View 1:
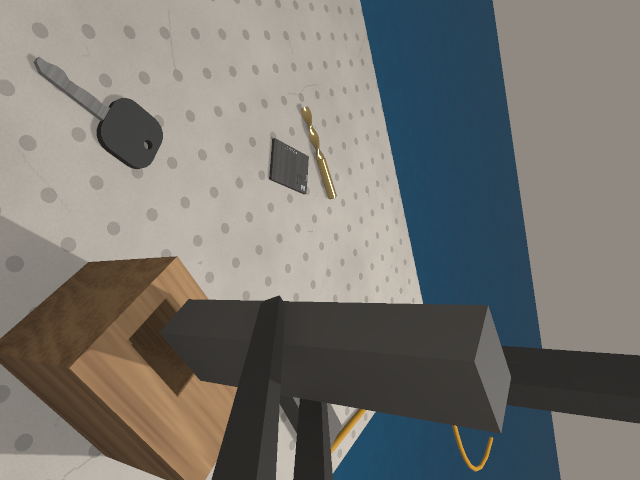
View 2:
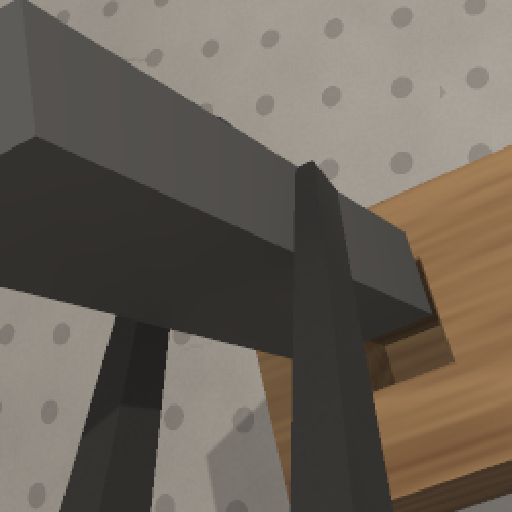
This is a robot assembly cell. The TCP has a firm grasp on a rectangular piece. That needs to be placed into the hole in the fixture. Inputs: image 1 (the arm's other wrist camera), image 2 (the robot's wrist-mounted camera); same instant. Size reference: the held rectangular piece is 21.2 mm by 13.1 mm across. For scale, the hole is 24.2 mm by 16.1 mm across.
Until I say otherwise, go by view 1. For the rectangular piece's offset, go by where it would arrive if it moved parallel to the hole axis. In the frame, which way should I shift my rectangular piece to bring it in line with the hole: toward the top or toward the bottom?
bottom
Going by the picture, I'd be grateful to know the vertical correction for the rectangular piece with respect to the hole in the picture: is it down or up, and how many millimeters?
Down, 2.8 mm
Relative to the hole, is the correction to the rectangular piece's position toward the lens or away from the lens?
Toward the lens
